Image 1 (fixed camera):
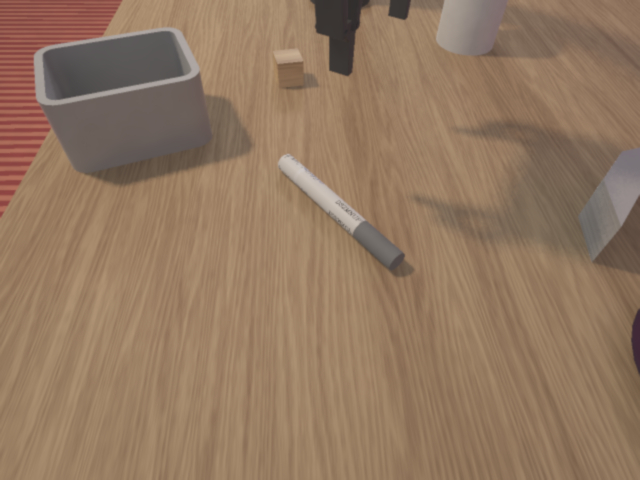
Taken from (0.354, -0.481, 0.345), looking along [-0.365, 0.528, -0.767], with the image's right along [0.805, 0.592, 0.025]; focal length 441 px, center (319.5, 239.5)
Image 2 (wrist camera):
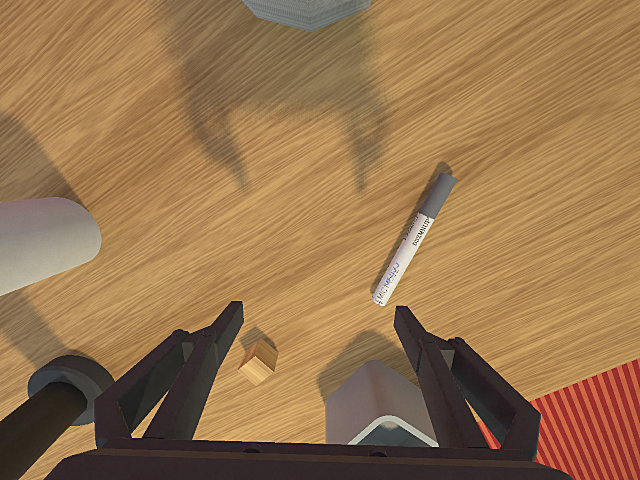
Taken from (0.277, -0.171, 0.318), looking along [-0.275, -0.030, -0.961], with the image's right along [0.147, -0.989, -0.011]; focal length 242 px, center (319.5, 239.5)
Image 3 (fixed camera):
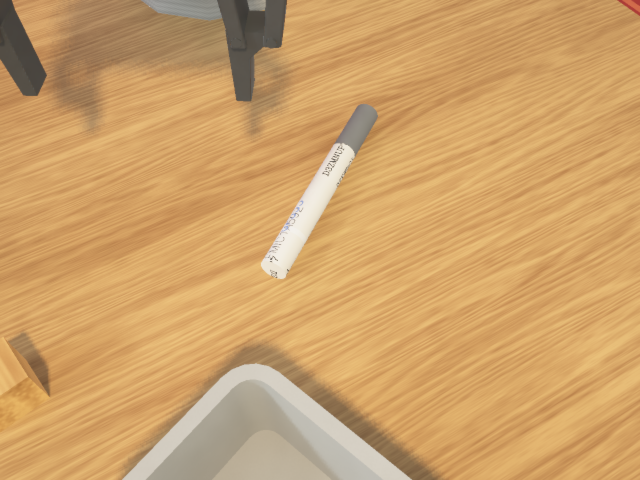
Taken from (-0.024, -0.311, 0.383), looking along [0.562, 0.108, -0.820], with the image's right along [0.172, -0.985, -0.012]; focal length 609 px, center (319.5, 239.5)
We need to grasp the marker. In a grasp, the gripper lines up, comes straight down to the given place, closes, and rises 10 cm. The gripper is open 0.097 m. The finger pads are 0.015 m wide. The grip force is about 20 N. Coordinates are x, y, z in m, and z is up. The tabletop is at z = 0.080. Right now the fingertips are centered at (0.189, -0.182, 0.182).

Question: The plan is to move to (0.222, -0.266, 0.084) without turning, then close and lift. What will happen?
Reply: It's held firmly, and lifts cleanly.
